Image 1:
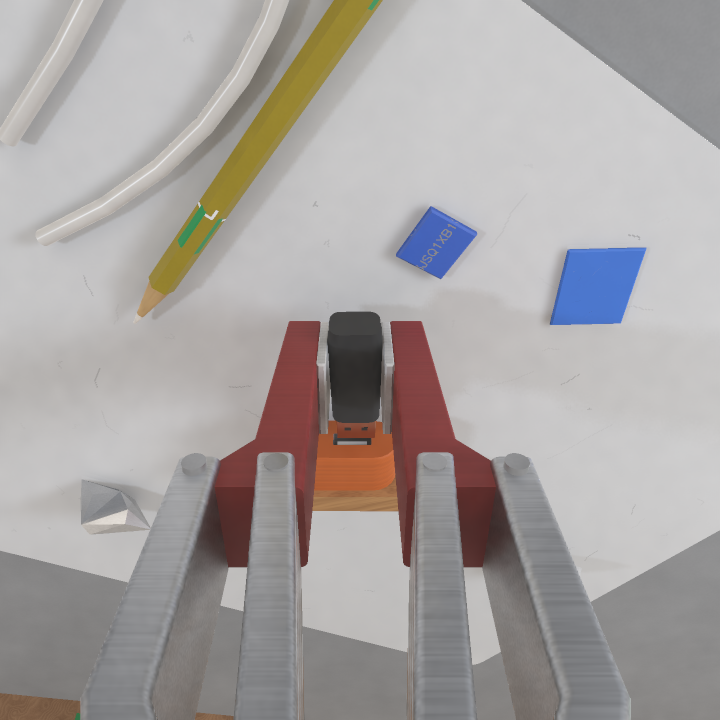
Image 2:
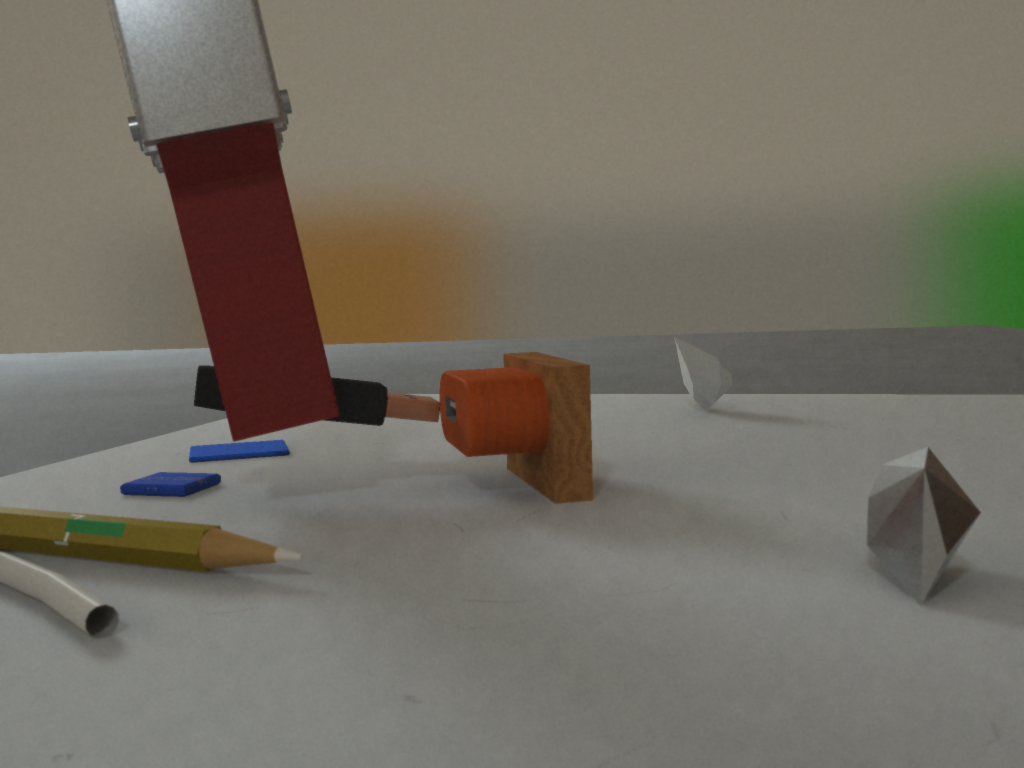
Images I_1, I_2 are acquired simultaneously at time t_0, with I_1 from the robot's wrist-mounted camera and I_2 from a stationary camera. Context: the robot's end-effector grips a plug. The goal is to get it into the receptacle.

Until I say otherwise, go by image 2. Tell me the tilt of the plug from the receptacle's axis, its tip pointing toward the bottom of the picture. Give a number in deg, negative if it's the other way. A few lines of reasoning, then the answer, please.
Tip at (434,409)
50 mm back along its center line: (205,386)
If it were straight, that would be at (204,423)
The difference has a component of 37.0 px toward the top of the picture
At about 4.67 px/mm, that's 37.0 / 4.67 = 7.9 mm
Its back end leans asin(7.9 / 50) = 9° that way, so its tip points toward the bottom of the picture
So: +9
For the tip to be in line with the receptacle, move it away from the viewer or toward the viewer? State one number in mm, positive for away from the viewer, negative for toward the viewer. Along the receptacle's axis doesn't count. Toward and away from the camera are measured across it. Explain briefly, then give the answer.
Image 2: tip at (434,409), receptacle at (450,409)
Image 1: tip at (356,432), receptacle at (352,439)
Let g be the gap along the axis, d the offset away from image 2's camera, and s the offset downward in image 2
s ≈ -0.2 mm
In image 2 it looks 3.6 mm out along the axis: 0.98 g + 0.18 d = 3.6
In image 1 it looks 1.3 mm across the axis (right is positive): 0.99 d - 0.12 s = 1.3
Solving: g = 3.4 mm, d = 1.3 mm
So: -1.3
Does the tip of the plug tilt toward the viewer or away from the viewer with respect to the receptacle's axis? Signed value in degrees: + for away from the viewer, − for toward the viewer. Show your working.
If it were straight, the plug would be seen about 81° from end-on
It's seen about 79° from end-on
Its back end leans 81 - 79 = 2° toward the viewer, so its tip points away from the viewer
So: +2
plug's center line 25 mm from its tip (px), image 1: (355,386)
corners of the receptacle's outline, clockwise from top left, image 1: (333,433), (371,433), (371,445), (333,445)
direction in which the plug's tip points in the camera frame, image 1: [0.01, 0.63, 0.78]
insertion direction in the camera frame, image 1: [0.00, 0.74, 0.67]
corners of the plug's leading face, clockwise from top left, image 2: (431,396), (440,402), (438,422), (428,416)
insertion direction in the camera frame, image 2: [0.97, -0.06, 0.23]
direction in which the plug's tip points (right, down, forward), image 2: [0.96, 0.10, 0.25]
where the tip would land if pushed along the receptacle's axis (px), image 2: (449,408)
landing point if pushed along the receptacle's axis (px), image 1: (356,439)
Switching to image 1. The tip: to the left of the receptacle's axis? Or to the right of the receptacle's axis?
right
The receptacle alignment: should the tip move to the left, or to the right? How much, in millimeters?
left, 1.3 mm
